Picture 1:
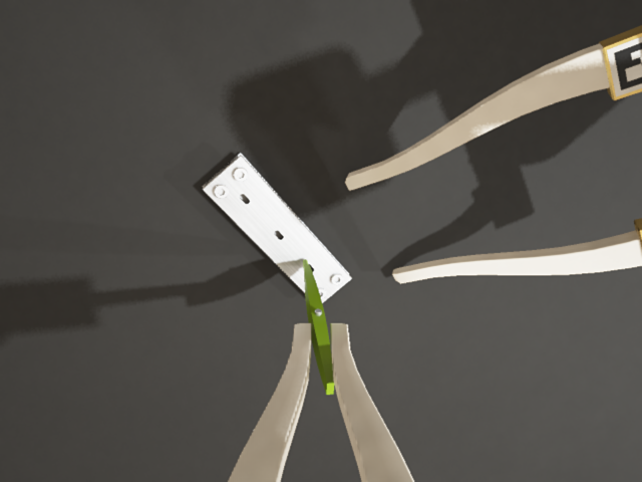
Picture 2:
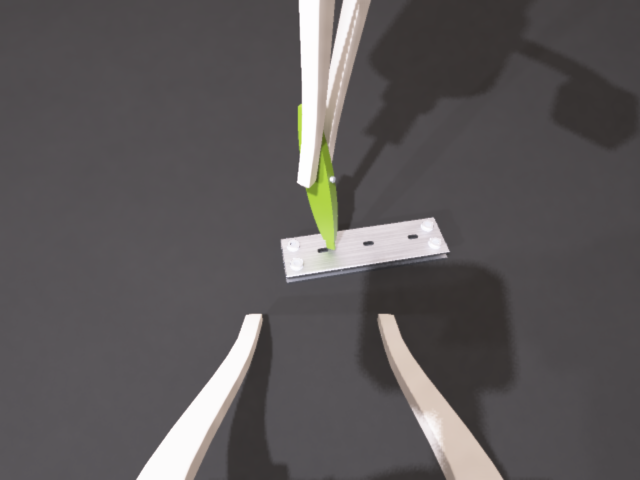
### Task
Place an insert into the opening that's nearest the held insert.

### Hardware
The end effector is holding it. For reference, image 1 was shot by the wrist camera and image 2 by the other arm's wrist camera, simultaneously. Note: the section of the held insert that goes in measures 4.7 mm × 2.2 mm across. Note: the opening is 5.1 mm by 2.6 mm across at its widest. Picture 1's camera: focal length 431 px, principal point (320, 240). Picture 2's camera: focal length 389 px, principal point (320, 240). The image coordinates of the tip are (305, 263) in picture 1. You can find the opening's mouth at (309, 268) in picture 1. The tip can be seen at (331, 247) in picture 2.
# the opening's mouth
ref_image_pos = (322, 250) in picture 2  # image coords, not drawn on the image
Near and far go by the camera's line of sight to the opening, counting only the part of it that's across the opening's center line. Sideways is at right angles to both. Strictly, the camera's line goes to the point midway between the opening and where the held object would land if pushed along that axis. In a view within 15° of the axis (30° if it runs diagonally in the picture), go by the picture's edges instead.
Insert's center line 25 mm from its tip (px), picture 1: (312, 299)
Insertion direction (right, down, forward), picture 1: [-0.22, -0.34, 0.91]
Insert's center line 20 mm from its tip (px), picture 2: (325, 214)
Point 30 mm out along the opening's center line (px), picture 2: (323, 206)
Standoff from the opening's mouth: 1 mm
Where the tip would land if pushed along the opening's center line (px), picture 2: (331, 249)
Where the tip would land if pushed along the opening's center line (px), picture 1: (304, 262)

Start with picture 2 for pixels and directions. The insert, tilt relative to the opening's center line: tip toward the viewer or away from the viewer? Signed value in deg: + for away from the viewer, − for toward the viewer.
-9

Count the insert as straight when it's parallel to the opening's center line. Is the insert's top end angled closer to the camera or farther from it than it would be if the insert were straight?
It's angled farther from the camera.

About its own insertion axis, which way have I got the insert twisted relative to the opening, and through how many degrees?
Clockwise, through 39 degrees.

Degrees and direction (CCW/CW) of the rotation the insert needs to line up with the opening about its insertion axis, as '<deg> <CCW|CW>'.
39 CCW

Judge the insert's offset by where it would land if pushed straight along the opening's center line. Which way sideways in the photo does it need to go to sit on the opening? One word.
left

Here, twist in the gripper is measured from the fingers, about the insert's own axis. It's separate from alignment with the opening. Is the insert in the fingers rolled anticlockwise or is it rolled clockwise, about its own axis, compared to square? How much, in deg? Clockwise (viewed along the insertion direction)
2° clockwise

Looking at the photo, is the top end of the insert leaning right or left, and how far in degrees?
Left, 9°

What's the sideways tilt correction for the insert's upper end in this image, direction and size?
Right, 9°

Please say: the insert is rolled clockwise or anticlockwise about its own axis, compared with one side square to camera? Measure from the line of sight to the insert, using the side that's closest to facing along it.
Clockwise

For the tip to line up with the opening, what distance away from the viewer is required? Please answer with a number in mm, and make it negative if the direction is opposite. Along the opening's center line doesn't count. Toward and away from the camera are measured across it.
-1

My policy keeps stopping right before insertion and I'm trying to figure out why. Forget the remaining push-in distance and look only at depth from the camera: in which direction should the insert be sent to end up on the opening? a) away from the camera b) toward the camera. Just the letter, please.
b
